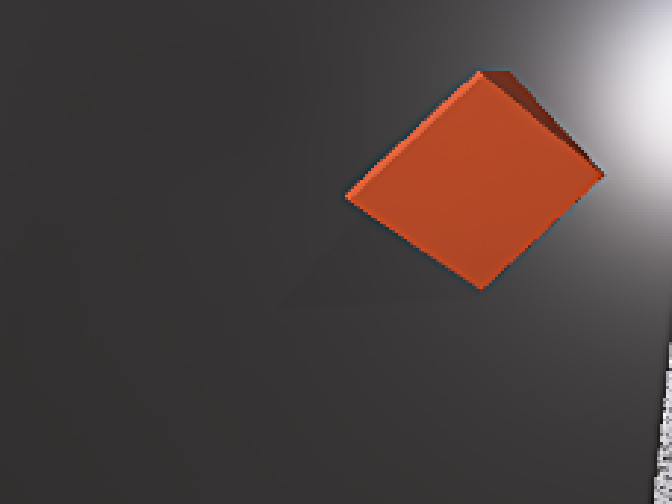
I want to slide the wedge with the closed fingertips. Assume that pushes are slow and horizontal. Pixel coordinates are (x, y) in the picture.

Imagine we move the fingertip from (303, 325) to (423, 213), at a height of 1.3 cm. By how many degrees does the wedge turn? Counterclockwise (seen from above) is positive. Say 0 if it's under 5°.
0
